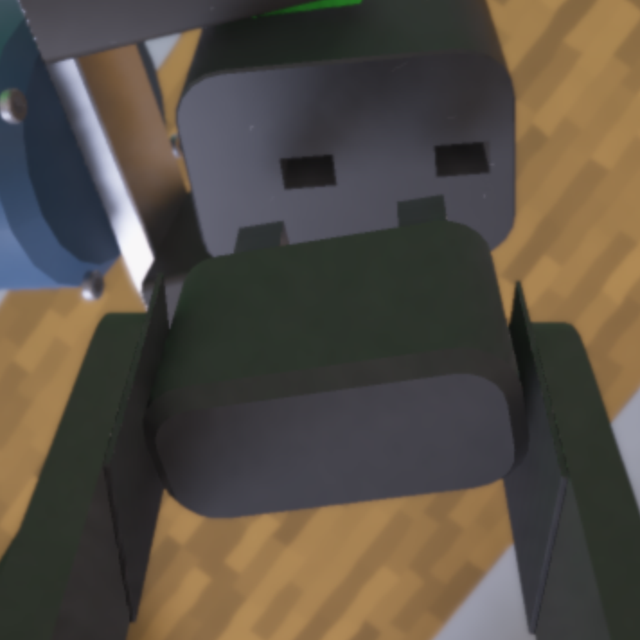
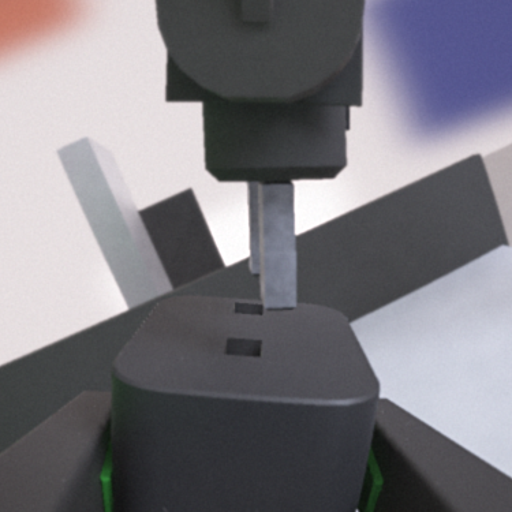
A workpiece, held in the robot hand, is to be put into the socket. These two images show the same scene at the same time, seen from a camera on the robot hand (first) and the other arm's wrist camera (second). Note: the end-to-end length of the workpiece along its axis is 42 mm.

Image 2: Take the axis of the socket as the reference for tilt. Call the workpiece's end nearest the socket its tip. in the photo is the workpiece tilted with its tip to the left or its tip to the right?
right

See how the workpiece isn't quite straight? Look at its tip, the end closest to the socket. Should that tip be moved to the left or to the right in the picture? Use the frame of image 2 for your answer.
Left

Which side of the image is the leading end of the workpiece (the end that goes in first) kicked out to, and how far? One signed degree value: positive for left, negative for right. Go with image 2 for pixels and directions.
-5°

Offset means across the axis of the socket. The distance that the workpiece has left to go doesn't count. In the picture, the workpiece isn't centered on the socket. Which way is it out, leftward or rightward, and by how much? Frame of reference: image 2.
Rightward, 3.2 mm

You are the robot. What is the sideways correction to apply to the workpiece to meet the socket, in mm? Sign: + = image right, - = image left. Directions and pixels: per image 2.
-3.2 mm

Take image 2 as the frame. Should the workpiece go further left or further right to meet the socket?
left

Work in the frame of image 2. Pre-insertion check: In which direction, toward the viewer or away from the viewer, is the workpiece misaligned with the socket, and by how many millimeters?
Toward the viewer, 6.3 mm

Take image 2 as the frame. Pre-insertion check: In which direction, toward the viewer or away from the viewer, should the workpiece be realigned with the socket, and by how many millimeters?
Away from the viewer, 6.3 mm
